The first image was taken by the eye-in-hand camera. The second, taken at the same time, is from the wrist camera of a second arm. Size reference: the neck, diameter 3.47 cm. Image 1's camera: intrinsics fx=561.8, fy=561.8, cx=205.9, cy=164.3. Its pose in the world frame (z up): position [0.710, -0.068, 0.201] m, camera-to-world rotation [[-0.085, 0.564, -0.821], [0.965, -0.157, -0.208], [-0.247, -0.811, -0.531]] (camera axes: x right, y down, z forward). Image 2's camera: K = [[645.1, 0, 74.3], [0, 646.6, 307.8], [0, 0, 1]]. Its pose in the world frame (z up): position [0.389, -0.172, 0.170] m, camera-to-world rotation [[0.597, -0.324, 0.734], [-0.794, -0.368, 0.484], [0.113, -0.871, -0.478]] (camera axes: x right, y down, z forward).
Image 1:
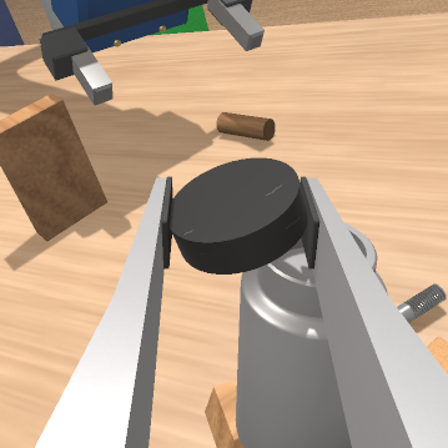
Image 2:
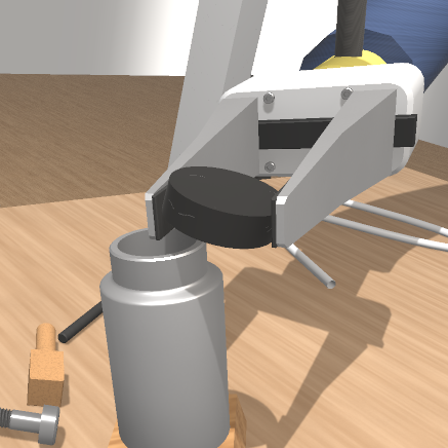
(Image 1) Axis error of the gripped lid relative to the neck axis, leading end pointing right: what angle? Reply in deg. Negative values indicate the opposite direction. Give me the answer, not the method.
18

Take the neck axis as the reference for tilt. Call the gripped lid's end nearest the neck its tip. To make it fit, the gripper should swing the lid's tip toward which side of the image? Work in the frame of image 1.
Left

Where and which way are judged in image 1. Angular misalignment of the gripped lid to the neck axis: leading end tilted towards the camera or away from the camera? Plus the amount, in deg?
4° away

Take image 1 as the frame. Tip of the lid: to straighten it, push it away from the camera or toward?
Toward

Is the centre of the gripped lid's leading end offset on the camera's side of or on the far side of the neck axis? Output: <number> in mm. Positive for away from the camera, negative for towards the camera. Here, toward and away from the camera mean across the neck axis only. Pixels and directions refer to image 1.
-5.1

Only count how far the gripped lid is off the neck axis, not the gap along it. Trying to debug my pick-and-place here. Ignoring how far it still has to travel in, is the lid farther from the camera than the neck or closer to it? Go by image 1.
Closer
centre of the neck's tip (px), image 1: x=317, y=247
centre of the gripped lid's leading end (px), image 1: x=243, y=227
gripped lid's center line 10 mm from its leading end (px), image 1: x=233, y=200
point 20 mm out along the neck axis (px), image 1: x=324, y=190
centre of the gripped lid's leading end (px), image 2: x=217, y=221
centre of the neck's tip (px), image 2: x=156, y=241
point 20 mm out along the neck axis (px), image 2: x=151, y=186
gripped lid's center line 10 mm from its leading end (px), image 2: x=226, y=193
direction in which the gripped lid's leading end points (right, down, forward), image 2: [-0.15, 0.83, 0.55]
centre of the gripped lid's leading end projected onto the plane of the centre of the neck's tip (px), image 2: x=219, y=243
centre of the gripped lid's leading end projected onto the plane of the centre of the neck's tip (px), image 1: x=242, y=250

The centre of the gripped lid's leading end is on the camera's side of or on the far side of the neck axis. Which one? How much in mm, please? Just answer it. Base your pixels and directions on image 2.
7.8 mm to the camera's side

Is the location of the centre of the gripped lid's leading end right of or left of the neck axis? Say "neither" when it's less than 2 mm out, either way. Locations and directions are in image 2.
right

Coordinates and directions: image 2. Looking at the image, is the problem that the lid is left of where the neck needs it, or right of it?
It's right of it.

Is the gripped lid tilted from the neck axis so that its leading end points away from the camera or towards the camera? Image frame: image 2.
away
